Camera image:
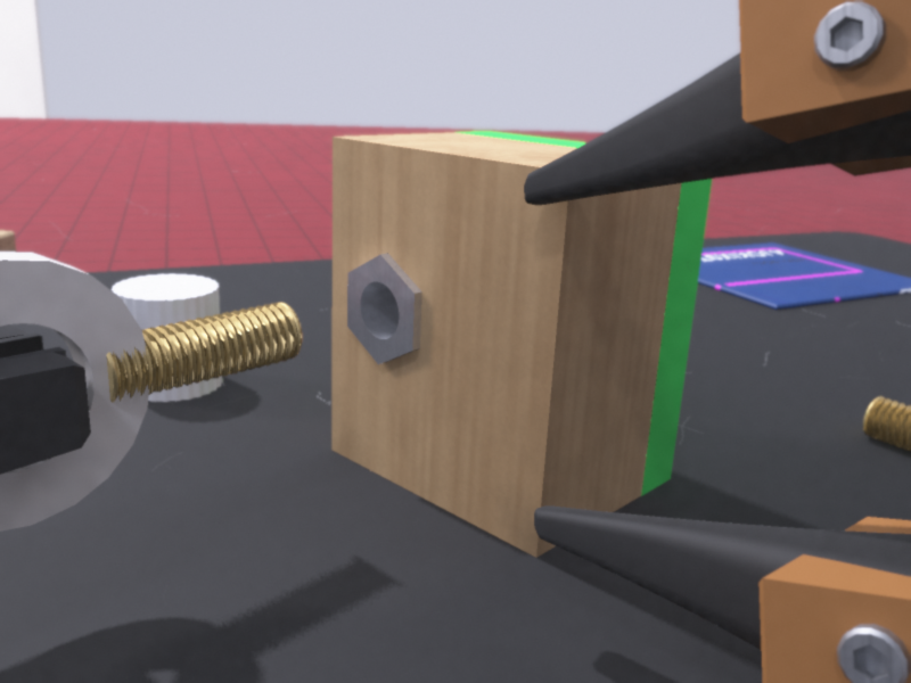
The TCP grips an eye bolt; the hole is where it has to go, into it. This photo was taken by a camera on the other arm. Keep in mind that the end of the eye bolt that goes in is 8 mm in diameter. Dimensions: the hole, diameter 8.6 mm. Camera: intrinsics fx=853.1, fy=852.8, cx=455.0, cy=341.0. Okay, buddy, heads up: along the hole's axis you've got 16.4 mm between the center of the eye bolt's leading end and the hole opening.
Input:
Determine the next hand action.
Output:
It's lined up and straight, so push it straight in.
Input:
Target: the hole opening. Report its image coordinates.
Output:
[379, 310]
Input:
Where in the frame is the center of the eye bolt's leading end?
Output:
[286, 330]
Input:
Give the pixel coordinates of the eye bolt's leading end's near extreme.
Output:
[302, 327]
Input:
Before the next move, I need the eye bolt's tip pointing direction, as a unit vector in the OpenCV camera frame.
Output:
[0.69, -0.19, 0.70]
